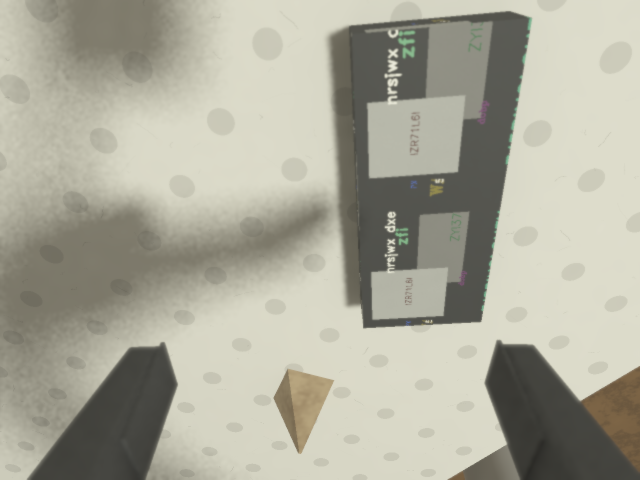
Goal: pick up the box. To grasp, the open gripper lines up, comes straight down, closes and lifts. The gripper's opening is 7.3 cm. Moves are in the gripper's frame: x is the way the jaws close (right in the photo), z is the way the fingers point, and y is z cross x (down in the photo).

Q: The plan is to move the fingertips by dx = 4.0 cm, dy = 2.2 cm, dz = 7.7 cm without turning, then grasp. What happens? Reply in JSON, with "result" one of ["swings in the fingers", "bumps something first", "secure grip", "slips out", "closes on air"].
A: {"result": "closes on air"}

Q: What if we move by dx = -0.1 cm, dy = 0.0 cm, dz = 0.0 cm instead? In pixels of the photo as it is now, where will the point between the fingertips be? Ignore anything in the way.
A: (323, 362)

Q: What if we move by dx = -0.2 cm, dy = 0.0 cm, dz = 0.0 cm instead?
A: (322, 362)

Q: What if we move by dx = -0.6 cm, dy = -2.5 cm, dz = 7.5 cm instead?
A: (310, 142)
